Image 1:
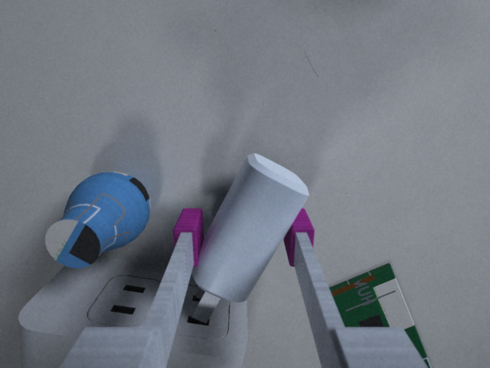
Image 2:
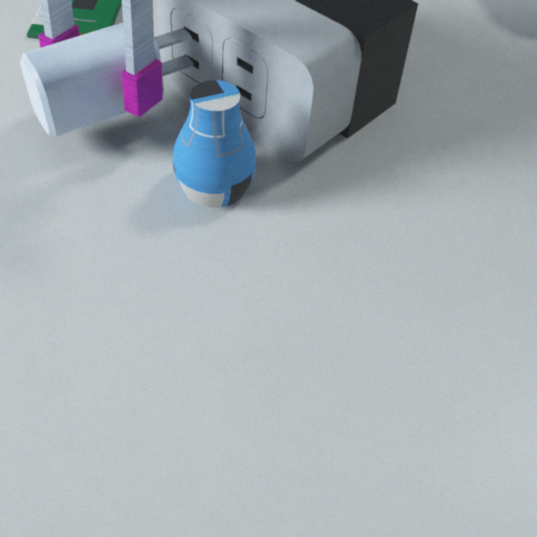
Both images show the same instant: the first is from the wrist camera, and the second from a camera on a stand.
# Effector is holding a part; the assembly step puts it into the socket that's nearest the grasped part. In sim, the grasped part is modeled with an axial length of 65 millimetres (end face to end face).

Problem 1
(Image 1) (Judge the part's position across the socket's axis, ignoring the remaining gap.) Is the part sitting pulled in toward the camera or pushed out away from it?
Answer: Pulled in toward the camera, 1.4 mm.
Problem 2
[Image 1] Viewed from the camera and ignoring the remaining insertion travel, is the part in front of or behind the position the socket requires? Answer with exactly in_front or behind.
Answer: in_front
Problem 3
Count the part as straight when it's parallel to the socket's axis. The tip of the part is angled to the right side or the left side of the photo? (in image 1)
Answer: It is angled to the left side.
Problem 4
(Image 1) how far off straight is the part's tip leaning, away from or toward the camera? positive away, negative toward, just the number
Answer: -3°
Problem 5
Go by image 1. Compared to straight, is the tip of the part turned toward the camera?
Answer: Yes
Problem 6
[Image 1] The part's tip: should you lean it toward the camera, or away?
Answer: away
